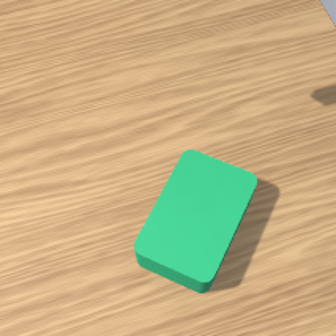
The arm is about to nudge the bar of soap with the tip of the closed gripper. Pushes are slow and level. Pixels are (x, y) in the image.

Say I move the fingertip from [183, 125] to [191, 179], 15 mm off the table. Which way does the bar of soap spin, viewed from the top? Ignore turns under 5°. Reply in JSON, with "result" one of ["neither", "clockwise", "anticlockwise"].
{"result": "neither"}
